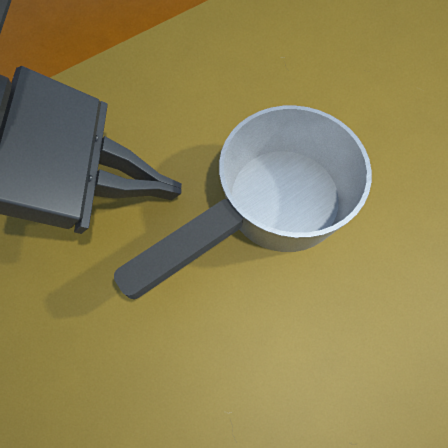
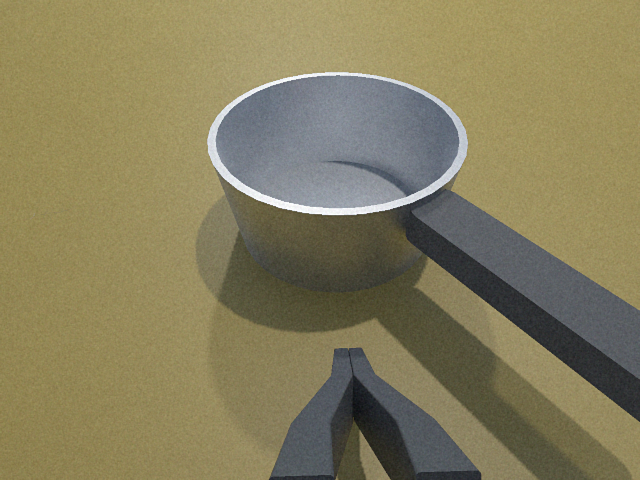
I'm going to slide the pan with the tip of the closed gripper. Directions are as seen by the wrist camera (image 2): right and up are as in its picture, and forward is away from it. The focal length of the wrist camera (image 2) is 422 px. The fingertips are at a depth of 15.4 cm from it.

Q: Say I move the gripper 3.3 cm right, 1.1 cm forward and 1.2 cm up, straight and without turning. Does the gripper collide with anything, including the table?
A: No
